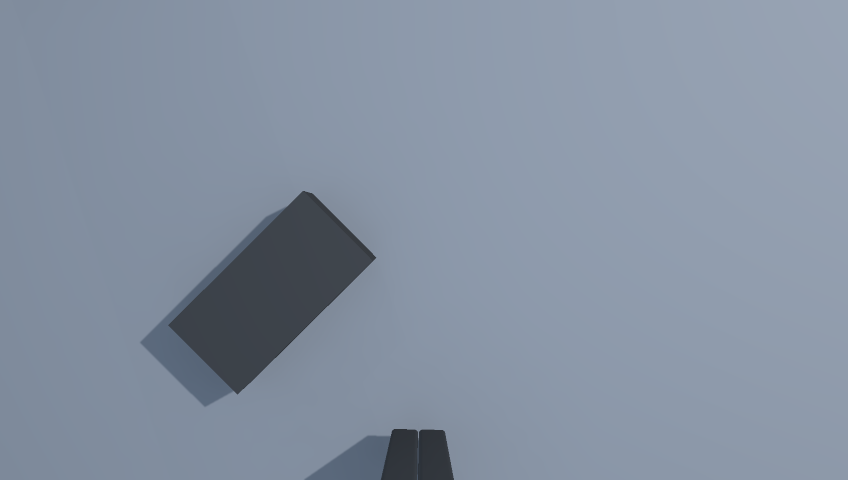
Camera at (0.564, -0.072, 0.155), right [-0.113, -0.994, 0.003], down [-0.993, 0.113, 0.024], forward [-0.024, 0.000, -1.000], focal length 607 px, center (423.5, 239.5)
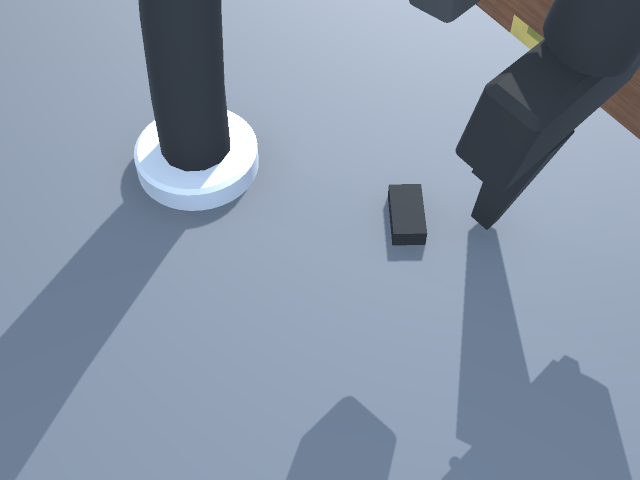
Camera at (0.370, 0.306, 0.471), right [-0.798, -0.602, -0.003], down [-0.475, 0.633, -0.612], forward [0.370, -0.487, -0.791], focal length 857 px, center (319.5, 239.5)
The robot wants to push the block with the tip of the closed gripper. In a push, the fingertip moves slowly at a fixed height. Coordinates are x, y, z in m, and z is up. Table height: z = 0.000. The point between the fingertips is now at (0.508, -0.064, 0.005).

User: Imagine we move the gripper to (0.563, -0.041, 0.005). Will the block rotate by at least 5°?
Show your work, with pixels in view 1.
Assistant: The push goes from (418, 454) to (299, 243).
In view 1, it goes mostly up.
The center of mass is at (276, 290).
The push's line passes right of the center of mass.
Pushing up, right of the center of mass, turns it counterclockwise.
Answer: Yes

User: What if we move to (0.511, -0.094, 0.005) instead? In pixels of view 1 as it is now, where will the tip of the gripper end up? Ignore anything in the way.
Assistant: (533, 426)

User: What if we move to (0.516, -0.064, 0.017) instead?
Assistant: (413, 436)
